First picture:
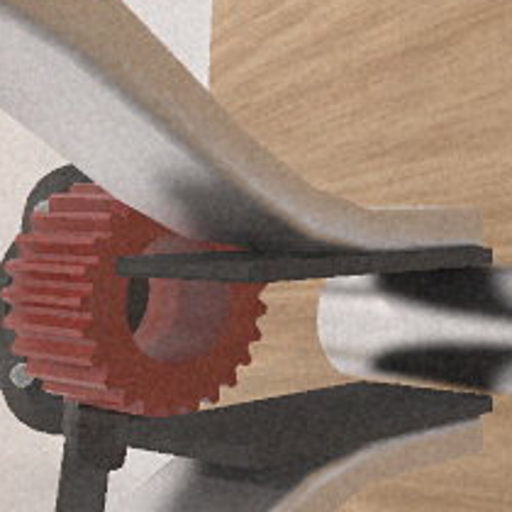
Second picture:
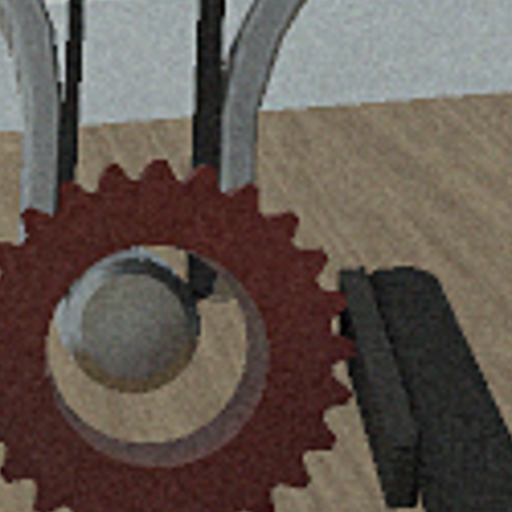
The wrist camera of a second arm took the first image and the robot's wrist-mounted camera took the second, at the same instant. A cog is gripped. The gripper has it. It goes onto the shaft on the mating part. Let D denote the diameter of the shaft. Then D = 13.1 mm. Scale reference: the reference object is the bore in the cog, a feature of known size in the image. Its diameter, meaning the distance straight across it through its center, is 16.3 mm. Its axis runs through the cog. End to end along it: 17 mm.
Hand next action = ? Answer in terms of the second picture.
It's lined up and straight, so guide it straight on.
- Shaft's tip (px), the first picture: (351, 313)
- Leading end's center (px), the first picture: (180, 298)
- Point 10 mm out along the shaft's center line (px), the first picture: (286, 308)
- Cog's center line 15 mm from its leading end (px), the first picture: (106, 292)
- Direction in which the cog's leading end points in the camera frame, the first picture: [0.73, -0.01, -0.69]
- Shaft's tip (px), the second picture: (133, 326)
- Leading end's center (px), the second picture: (146, 343)
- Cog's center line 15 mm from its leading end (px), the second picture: (155, 354)
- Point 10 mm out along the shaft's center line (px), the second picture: (137, 332)
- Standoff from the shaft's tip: 28.8 mm
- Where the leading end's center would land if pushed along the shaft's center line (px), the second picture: (133, 326)
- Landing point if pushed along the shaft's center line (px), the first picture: (351, 313)
